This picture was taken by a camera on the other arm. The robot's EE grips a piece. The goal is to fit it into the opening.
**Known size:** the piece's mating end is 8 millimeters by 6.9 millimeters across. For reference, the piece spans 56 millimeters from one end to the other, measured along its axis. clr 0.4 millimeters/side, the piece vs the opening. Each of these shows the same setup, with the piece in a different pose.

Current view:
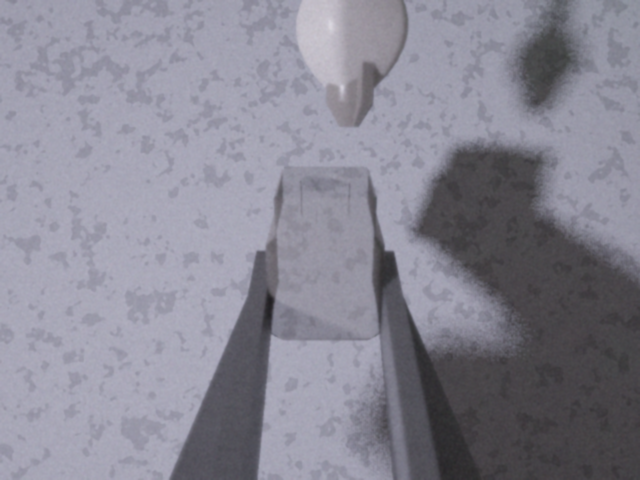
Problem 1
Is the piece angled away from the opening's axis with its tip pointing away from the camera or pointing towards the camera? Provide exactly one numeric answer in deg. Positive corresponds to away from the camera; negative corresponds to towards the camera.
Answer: -13
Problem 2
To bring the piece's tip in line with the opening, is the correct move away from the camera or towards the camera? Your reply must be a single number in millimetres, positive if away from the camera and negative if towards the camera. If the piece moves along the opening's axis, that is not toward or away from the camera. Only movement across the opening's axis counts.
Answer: 2
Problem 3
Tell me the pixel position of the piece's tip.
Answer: (348, 127)
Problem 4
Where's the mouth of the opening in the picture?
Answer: (325, 180)

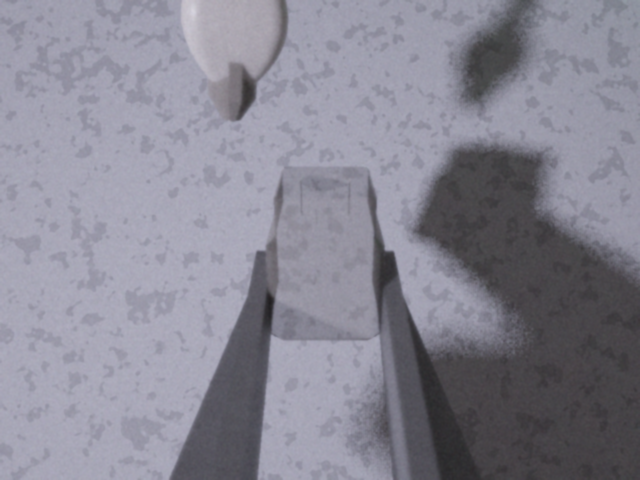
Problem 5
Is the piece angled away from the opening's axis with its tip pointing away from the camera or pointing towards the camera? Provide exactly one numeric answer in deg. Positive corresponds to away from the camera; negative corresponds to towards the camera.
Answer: 3
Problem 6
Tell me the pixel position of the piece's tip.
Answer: (231, 118)
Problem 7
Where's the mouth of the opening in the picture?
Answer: (325, 180)

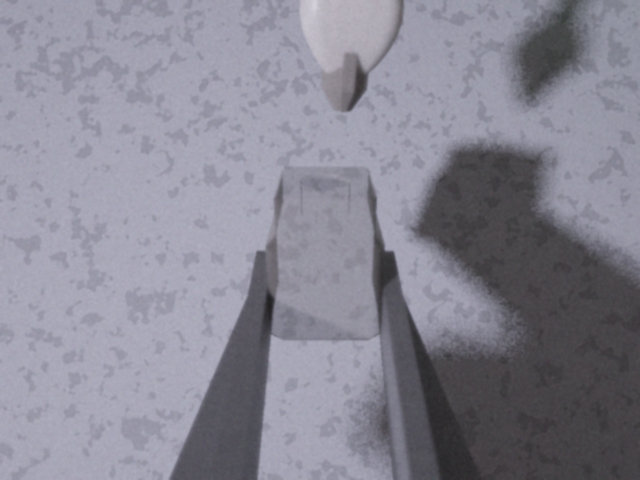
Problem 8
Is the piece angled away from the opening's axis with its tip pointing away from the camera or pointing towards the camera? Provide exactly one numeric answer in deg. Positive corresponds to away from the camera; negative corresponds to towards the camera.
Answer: 1
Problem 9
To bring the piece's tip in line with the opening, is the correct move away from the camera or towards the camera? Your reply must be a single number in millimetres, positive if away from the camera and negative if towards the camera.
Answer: -1
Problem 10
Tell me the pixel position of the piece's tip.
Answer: (342, 110)
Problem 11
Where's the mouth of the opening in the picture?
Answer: (325, 180)

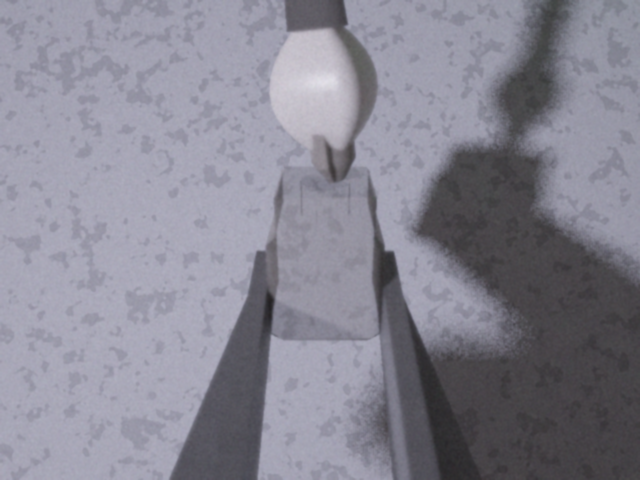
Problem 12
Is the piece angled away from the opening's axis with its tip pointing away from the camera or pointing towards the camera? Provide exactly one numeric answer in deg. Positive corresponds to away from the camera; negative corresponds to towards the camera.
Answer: 4
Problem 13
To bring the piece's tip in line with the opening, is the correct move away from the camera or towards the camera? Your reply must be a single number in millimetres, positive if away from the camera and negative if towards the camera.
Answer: 0
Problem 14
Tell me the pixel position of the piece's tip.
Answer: (336, 178)
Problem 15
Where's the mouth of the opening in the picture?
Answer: (325, 180)

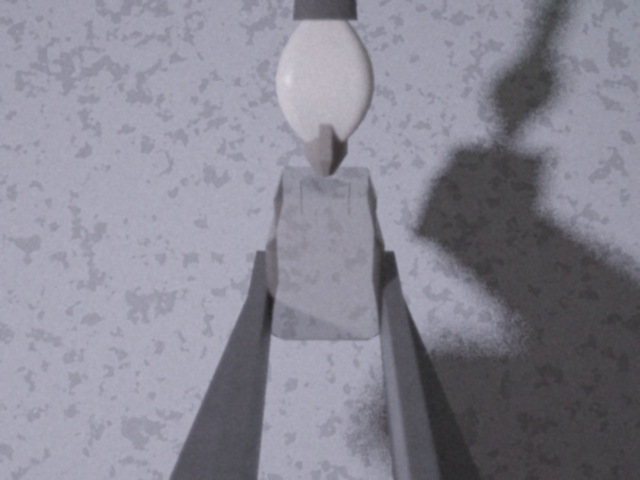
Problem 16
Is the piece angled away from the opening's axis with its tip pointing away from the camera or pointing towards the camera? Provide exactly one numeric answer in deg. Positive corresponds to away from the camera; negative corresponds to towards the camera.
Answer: 0
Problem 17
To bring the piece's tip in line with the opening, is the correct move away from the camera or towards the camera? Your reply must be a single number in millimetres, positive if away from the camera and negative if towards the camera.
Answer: 0
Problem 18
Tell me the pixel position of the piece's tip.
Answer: (325, 173)
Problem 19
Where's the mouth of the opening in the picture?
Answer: (325, 180)
